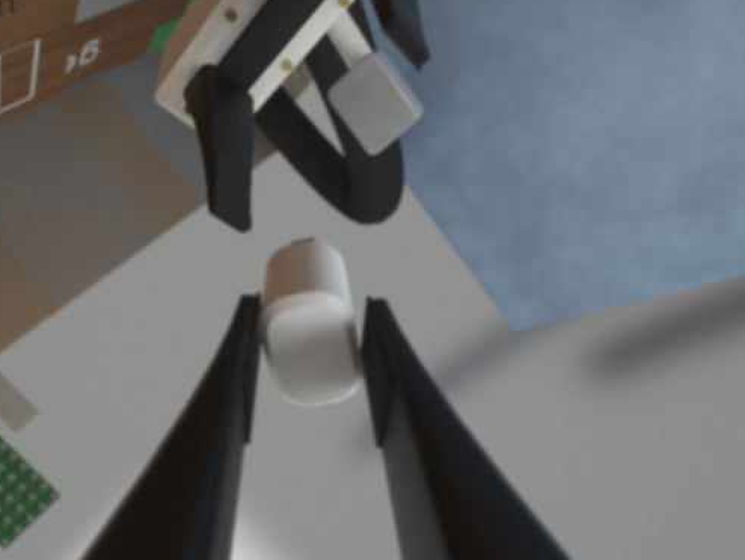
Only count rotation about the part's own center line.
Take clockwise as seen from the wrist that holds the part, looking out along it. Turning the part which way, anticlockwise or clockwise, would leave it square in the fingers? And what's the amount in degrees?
14.9 degrees clockwise
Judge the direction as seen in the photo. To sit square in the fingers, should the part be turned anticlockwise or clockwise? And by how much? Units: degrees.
14.9 degrees clockwise
